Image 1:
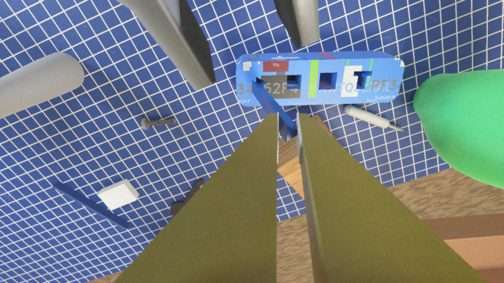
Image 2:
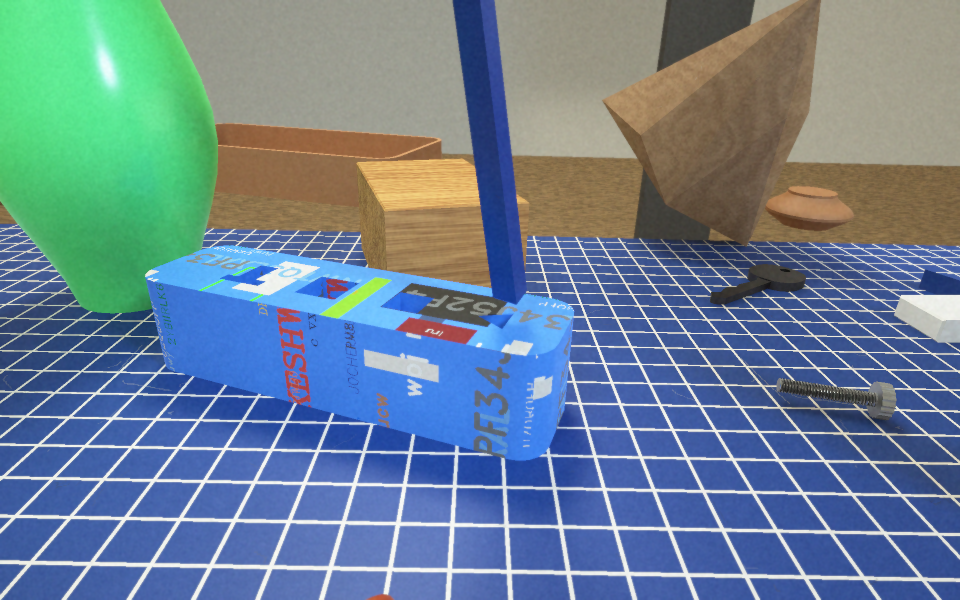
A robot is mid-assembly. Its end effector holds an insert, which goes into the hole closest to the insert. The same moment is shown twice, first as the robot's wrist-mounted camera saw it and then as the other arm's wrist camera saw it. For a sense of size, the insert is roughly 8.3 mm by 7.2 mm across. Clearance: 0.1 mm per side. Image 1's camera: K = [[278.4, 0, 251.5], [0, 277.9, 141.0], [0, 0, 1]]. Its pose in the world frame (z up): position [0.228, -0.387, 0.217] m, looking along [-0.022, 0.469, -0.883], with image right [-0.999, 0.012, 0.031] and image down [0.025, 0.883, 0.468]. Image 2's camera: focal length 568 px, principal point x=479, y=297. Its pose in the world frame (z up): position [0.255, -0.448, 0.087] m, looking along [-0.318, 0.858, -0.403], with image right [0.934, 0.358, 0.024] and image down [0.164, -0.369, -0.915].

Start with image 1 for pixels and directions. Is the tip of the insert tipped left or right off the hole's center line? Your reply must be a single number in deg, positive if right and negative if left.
-9

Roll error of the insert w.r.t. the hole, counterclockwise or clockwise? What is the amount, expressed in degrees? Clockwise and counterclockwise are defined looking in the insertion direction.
0°

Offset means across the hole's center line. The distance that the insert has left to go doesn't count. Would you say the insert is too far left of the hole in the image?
Yes
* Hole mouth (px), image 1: x=259, y=83
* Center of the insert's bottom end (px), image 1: x=255, y=85
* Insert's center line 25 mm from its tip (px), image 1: x=263, y=96
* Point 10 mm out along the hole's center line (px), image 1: x=260, y=87
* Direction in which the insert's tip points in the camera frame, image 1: [-0.19, -0.44, 0.88]
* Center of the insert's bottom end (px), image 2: x=512, y=298
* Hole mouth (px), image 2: x=497, y=318
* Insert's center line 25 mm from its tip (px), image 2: x=499, y=191
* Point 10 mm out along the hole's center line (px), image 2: x=499, y=279
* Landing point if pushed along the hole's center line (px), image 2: x=511, y=321
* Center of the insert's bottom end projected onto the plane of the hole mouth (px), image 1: x=255, y=83
